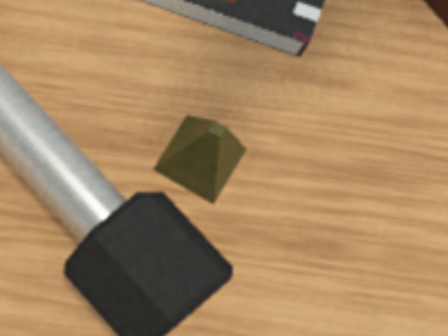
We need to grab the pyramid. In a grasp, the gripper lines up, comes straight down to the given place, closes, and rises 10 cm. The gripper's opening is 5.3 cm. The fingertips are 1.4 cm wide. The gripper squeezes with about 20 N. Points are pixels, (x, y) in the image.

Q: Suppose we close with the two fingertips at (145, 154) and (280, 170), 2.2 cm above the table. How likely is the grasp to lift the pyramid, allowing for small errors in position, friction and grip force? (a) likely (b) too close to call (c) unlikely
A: b
